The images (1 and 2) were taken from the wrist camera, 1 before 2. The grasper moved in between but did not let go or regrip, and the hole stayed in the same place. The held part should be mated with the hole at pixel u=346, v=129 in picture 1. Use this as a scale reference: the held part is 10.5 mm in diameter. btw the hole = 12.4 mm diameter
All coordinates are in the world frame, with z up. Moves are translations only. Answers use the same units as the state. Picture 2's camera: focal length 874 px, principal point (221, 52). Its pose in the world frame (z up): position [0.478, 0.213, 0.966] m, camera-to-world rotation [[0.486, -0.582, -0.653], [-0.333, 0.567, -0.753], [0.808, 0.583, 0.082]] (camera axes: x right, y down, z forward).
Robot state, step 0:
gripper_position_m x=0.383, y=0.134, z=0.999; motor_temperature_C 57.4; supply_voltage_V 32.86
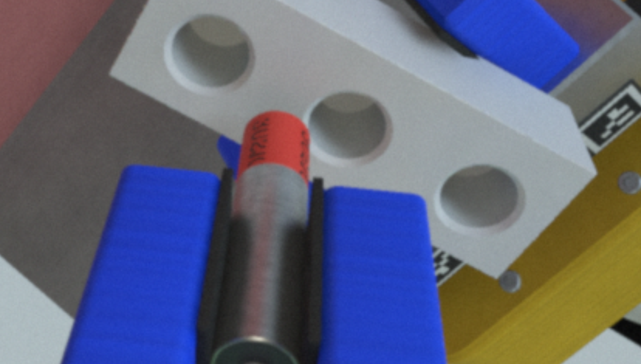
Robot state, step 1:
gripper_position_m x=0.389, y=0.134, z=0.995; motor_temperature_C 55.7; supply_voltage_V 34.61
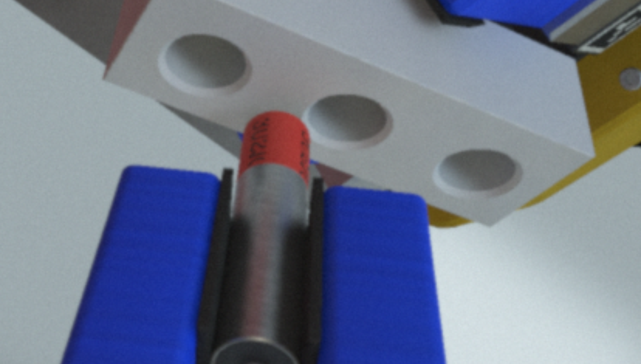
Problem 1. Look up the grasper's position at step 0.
x=0.383, y=0.134, z=0.999

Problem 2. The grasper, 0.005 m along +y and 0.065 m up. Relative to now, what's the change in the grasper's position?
x=0.000, y=0.005, z=0.065
